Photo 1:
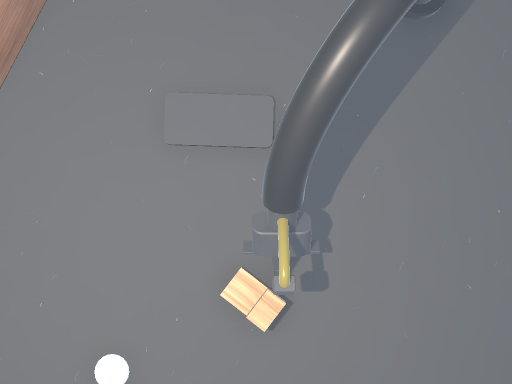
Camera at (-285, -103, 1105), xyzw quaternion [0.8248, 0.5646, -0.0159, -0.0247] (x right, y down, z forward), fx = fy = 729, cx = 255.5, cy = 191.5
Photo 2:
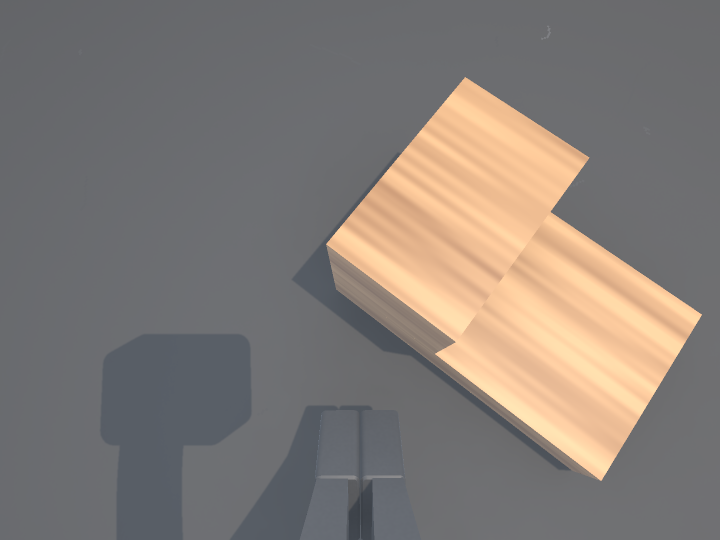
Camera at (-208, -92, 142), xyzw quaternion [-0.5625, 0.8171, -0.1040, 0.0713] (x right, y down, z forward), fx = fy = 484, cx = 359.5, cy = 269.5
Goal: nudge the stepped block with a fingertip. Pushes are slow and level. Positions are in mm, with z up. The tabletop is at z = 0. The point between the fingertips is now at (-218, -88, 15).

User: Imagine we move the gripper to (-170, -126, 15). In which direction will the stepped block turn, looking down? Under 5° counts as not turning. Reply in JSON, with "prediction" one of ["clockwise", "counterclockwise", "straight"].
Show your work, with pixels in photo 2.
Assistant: The push goes from (359, 440) to (424, 220).
In photo 2, it goes mostly up.
The center of mass is at (484, 271).
The push's line passes left of the center of mass.
Pushing up, left of the center of mass, turns it clockwise.
Answer: {"prediction": "clockwise"}

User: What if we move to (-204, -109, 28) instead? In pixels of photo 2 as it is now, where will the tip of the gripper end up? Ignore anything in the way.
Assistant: (422, 352)

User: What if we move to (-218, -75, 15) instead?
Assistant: (310, 460)

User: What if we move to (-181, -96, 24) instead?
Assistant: (334, 286)

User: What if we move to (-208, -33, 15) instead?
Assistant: (133, 485)

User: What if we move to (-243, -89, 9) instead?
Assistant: (397, 539)
